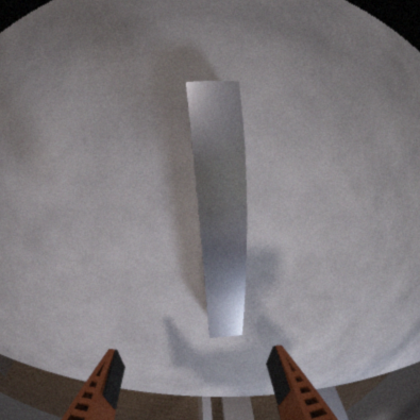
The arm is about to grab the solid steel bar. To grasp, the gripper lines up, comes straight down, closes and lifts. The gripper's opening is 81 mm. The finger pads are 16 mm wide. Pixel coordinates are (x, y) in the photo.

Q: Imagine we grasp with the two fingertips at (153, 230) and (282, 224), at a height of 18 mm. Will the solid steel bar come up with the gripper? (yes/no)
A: yes
